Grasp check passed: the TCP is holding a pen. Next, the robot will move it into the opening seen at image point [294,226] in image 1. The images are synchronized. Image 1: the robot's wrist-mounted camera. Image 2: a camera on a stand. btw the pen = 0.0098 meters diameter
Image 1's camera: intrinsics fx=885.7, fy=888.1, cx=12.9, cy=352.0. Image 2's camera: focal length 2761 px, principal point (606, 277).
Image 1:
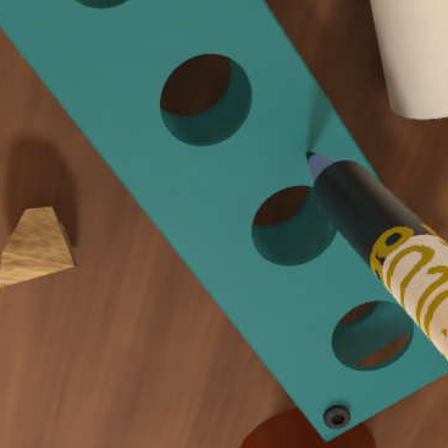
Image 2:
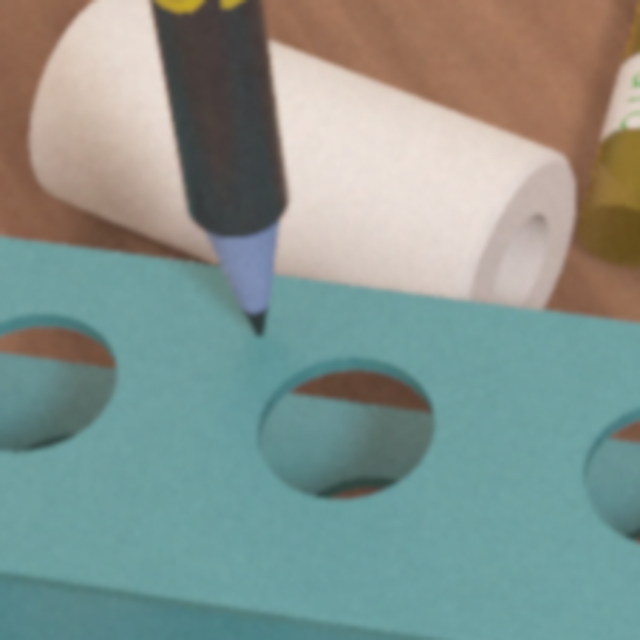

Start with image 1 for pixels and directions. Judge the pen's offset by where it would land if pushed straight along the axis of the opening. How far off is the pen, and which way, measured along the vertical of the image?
15.0 mm toward the top
